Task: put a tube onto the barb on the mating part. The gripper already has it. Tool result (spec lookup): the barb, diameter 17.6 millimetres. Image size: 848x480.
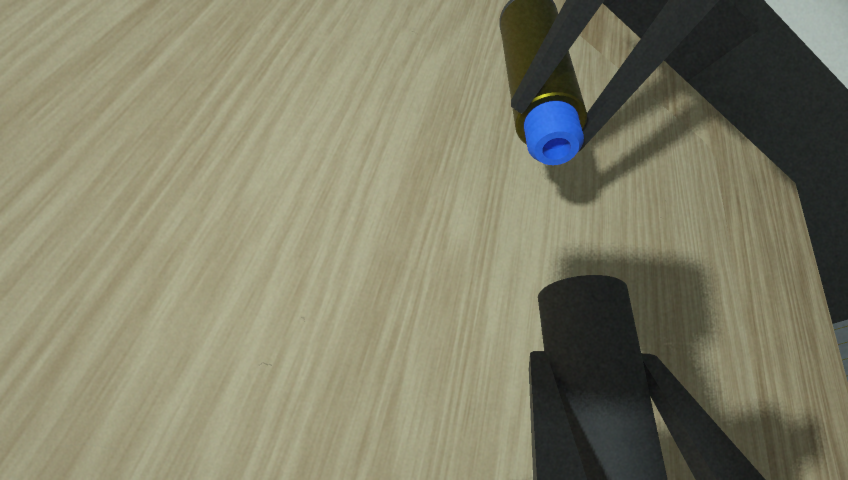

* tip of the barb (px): (556, 148)
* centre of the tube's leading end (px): (581, 292)
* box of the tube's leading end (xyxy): [537, 274, 626, 307]
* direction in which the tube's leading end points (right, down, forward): [-0.01, -0.88, 0.47]
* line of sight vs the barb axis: 42°
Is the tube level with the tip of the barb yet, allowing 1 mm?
no
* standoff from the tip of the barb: 53.1 mm
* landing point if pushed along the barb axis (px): (552, 151)
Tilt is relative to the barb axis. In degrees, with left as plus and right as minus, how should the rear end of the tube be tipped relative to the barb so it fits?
-2°
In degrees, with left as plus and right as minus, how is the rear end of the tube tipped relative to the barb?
+2°
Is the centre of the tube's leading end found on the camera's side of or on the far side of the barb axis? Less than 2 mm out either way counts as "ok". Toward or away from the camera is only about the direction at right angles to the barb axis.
ok
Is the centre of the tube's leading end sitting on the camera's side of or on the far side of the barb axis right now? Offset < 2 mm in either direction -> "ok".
ok
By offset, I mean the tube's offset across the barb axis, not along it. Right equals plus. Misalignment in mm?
-1.5 mm
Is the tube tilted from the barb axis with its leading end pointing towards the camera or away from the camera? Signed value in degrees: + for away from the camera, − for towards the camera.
-11
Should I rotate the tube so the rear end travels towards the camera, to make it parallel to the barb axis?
yes
